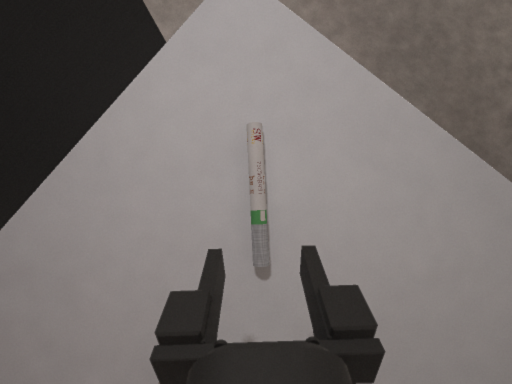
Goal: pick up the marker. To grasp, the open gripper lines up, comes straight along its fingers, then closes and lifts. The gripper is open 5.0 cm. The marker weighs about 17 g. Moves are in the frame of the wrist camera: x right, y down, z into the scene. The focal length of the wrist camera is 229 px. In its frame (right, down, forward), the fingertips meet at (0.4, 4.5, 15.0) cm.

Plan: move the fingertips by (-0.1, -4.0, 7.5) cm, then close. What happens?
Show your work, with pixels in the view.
Open fingertips: (233, 197) and (284, 195)
Their height above the table: 1.1 cm
Way in: clear.
The fingers overlap it by 1.2 cm from their tips.
Width at the pads: 1.5 cm
Once gripped, the pads press on it head-on.
Weight: about 17 g
Center of mass: (257, 193)
The pads can hold that.
Answer: It's held firmly, and lifts cleanly.
